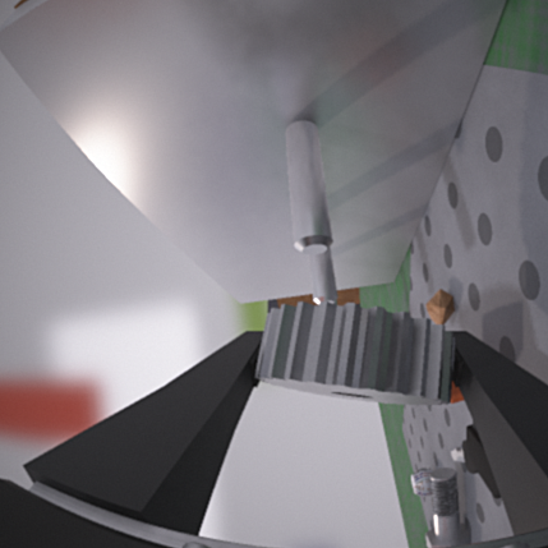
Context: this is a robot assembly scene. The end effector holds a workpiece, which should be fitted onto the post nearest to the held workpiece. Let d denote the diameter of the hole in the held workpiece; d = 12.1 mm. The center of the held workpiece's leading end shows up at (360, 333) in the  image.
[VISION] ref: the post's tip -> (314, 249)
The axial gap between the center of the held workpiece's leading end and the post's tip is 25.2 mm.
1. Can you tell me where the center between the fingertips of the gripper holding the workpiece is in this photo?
(356, 342)

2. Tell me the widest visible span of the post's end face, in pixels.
25 px

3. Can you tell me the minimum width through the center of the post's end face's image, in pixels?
10 px

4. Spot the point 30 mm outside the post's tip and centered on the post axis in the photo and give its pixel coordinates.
(328, 352)

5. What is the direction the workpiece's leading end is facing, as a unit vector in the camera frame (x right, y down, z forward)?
[0.13, -0.92, 0.38]

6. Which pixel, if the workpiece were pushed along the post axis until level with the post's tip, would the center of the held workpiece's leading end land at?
(347, 253)

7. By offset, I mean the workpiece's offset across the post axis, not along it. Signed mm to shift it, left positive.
9.6 mm

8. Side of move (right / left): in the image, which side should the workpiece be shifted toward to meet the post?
Left

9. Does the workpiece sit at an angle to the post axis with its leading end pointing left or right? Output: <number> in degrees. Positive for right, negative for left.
16.2

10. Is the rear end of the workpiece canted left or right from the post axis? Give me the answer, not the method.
left

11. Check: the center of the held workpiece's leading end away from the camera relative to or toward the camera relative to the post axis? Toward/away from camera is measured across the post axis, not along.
away

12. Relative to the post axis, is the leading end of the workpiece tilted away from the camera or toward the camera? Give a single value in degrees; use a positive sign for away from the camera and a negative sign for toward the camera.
4.9
